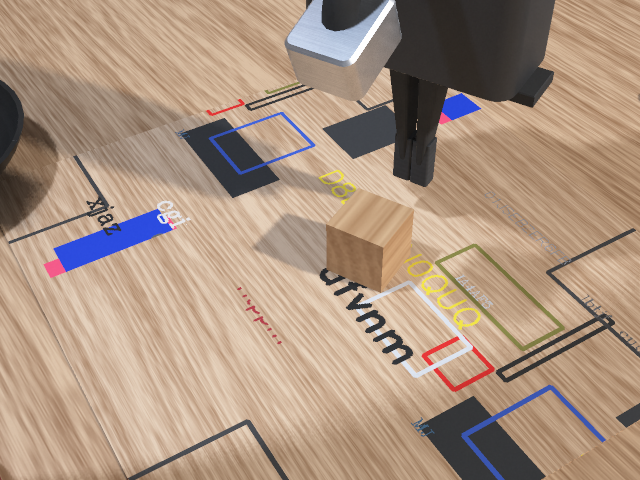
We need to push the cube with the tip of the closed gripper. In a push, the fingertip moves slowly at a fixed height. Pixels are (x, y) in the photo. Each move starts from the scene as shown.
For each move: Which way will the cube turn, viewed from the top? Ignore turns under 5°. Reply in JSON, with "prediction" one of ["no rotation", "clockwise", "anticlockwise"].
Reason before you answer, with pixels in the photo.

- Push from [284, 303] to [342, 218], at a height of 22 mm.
Center of mass: [369, 239]
Looking along the push, its line passes 16 mm left of the center of mass.
Pushing on the left turns it clockwise.
Answer: {"prediction": "clockwise"}

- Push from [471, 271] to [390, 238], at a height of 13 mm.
Center of mass: [369, 239]
Looking along the push, its line passes 8 mm right of the center of mass.
Pushing on the right turns it counterclockwise.
Answer: {"prediction": "anticlockwise"}

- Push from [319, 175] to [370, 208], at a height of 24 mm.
Center of mass: [369, 239]
Looking along the push, its line passes 10 mm left of the center of mass.
Pushing on the left turns it clockwise.
Answer: {"prediction": "clockwise"}

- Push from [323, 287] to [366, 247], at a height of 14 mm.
Center of mass: [369, 239]
Looking along the push, its line passes 1 mm right of the center of mass.
That leaves almost no lever to turn it.
Answer: {"prediction": "no rotation"}

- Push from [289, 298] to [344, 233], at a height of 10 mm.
Center of mass: [369, 239]
Looking along the push, its line passes 16 mm left of the center of mass.
Pushing on the left turns it clockwise.
Answer: {"prediction": "clockwise"}
